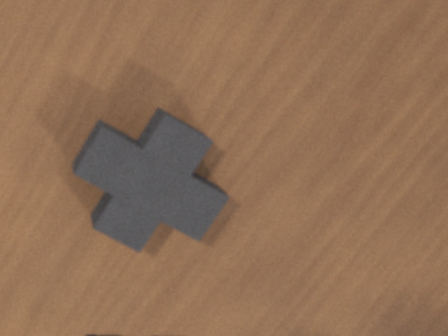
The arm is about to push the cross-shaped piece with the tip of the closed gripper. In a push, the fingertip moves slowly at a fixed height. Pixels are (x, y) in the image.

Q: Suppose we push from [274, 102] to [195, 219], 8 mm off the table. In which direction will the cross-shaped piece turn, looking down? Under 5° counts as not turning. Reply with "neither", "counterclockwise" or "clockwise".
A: clockwise
